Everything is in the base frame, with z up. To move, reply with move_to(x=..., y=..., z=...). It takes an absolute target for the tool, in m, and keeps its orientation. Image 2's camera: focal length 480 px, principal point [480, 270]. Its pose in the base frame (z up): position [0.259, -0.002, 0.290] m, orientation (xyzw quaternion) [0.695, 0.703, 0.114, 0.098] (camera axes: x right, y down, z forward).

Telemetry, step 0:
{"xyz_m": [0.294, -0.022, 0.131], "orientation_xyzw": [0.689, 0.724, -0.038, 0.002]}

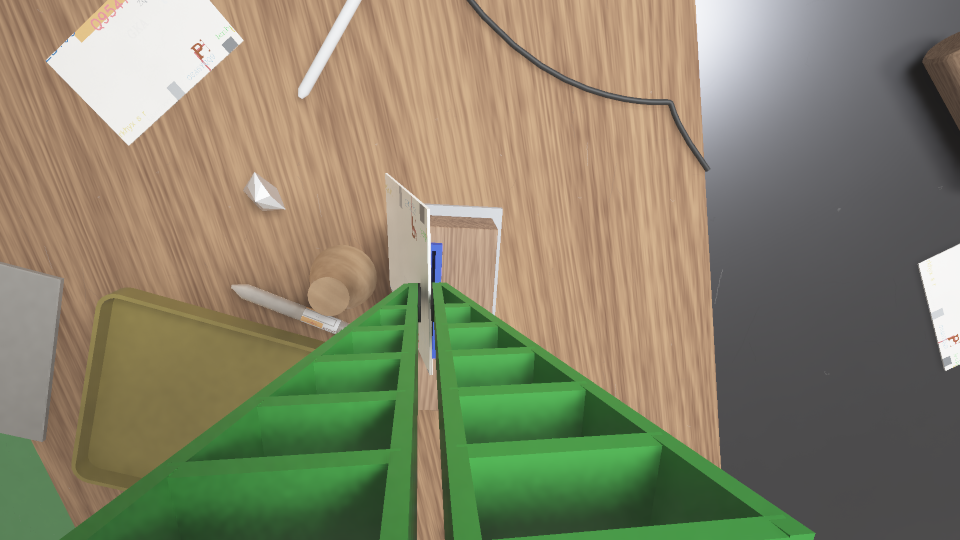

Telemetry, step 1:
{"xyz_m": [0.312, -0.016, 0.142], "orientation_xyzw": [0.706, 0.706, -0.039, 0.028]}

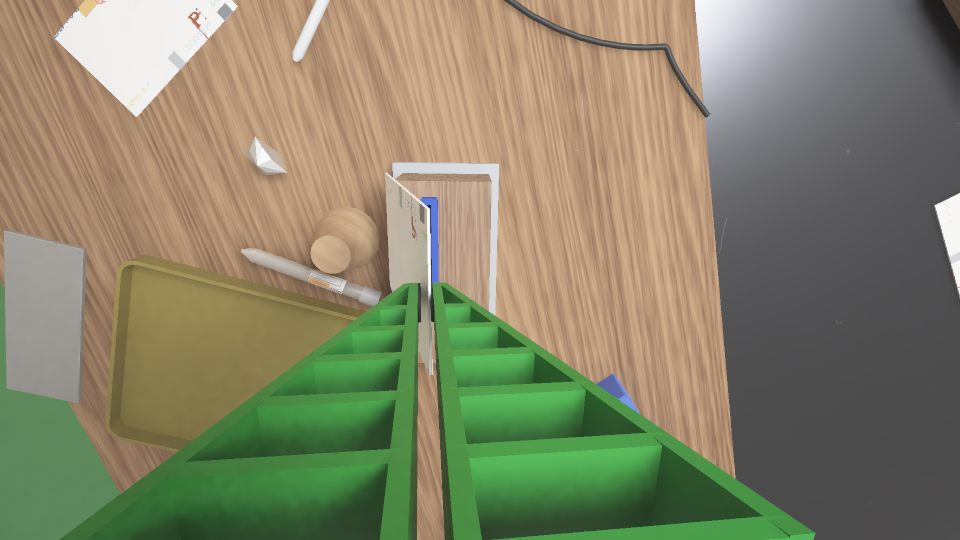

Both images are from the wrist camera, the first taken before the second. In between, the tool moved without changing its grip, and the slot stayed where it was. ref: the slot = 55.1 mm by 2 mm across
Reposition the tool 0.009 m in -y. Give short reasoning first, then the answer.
Now at [0.312, -0.016, 0.142]
Move by [0.000, -0.009, 0.000]
x: 0.312 + 0.000 = 0.312
y: -0.016 - 0.009 = -0.025
z: 0.142 + 0.000 = 0.142
Answer: move_to(x=0.312, y=-0.025, z=0.142)
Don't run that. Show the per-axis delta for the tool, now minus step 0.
[0.018, 0.006, 0.011]
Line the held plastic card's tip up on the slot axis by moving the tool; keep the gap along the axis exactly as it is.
move_to(x=0.331, y=0.001, z=0.142)
